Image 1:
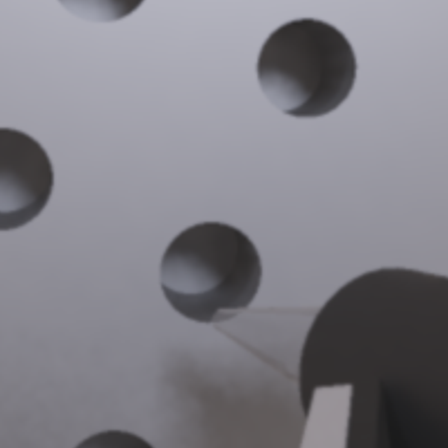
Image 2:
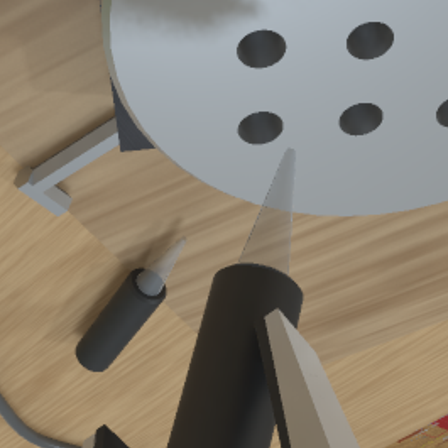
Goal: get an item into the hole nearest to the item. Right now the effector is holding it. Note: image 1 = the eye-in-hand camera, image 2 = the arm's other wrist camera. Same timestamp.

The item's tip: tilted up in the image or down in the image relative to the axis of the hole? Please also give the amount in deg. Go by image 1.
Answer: 1° up

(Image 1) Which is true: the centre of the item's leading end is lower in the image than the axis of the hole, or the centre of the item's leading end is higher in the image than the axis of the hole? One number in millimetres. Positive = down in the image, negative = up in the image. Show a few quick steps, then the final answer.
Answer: Tip at (221, 320), hole at (211, 272)
Gap along the axis ≈ 28.3 mm
Pushed straight in, it lands at (196, 283)
Its miss has a component of 10.5 px down in the image
Scale that way ≈ 10.75 px/mm
Offset = 10.5 / 10.75 = 1.0 mm
=> +1.0
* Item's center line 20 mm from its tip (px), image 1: (343, 355)
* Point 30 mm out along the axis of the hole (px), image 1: (240, 309)
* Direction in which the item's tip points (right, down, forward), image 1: [-0.57, -0.01, 0.82]
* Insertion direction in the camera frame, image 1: [-0.23, 0.02, 0.97]
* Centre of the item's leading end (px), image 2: (290, 151)
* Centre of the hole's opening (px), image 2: (261, 49)
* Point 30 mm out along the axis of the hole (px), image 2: (287, 165)
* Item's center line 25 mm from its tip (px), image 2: (260, 281)
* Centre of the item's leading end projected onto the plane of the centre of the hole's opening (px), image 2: (265, 43)

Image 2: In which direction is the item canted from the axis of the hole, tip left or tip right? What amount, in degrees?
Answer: 21° right

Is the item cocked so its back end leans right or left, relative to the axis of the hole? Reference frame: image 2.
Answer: Left

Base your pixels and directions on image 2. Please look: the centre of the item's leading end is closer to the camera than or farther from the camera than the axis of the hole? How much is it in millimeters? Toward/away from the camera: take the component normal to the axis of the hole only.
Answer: 1.3 mm closer

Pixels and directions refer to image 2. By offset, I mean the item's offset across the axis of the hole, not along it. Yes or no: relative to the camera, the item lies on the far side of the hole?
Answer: No

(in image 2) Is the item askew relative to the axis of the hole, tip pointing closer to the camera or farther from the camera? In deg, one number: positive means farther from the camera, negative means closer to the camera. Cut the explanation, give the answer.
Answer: -4

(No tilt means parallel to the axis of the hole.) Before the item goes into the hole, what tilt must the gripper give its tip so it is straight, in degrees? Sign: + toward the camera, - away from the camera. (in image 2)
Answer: -4°
